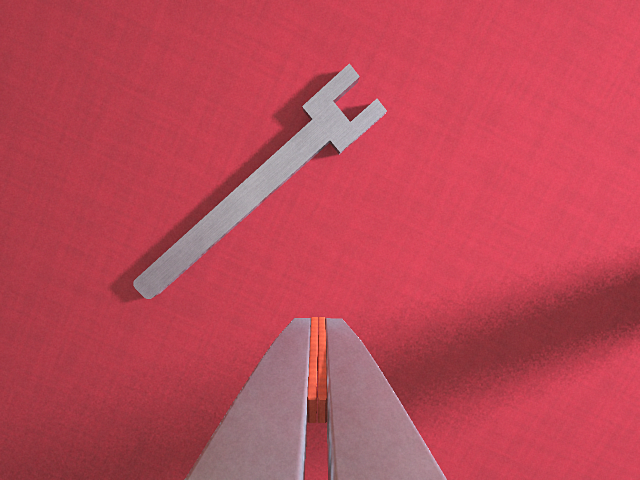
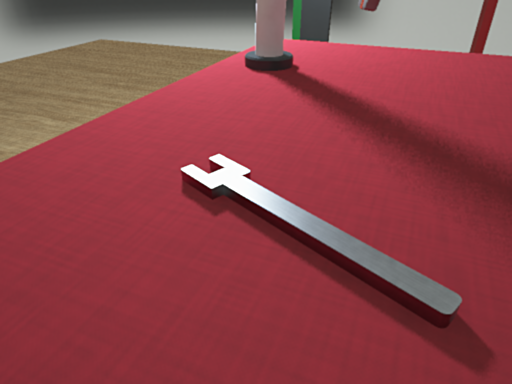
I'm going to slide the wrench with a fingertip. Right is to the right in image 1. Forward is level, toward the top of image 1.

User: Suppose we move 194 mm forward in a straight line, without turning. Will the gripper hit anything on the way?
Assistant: No
